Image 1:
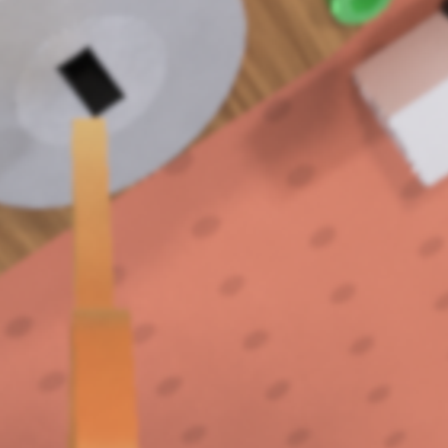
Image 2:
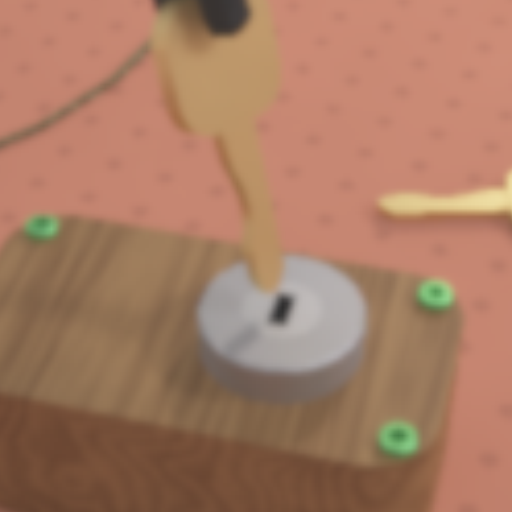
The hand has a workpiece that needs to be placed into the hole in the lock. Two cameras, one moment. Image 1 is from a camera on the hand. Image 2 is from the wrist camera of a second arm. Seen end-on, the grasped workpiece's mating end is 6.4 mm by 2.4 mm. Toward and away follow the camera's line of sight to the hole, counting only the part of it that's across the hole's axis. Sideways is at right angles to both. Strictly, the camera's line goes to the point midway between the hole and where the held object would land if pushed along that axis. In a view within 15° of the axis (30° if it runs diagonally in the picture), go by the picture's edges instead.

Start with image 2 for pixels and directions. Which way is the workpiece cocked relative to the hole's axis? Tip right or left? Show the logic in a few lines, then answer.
Tip at (268, 290)
30 mm back along its center line: (228, 105)
If it were straight, that would be at (269, 132)
The difference has a component of 41.6 px left
At about 7.09 px/mm, that's 41.6 / 7.09 = 5.9 mm
Its tail end leans asin(5.9 / 30) = 11° that way, so its tip points right
So: Right
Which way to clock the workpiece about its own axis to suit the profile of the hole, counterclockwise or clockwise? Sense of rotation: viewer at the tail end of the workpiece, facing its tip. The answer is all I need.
Counterclockwise
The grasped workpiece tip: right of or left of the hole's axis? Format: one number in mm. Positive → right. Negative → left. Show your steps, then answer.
Tip at (268, 290), hole at (281, 309)
Gap along the axis ≈ 3.6 mm
Pushed straight in, it lands at (268, 308)
Its miss has a component of 13.0 px left
Scale that way ≈ 6.45 px/mm
Offset = 13.0 / 6.45 = 2.0 mm
So: -2.0
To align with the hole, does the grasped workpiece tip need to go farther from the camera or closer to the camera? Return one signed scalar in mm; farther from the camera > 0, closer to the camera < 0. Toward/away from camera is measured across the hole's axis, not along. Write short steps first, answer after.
Image 2: tip at (268, 290), hole at (281, 309)
Image 1: tip at (87, 128), hole at (91, 82)
Let g be the gap along the axis, d the offset away from image 2's camera, and s the offset to the right in image 2
s ≈ -2.0 mm
In image 2 it looks 2.8 mm out along the axis: 0.72 g + 0.69 d = 2.8
In image 1 it looks 2.8 mm out along the axis: 0.72 g - 0.66 d - 0.22 s = 2.8
Solving: g = 3.6 mm, d = 0.3 mm
So: -0.3
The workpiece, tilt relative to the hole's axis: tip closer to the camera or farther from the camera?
Closer
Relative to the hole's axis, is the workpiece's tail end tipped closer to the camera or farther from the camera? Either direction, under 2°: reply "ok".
Farther
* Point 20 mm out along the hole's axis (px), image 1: (198, 260)
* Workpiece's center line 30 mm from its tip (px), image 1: (96, 414)
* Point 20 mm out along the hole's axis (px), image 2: (282, 210)
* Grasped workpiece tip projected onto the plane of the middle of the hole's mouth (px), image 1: (69, 98)
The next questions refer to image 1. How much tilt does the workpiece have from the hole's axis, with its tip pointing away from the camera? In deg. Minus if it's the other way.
14
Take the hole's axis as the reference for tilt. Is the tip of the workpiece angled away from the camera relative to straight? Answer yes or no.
yes
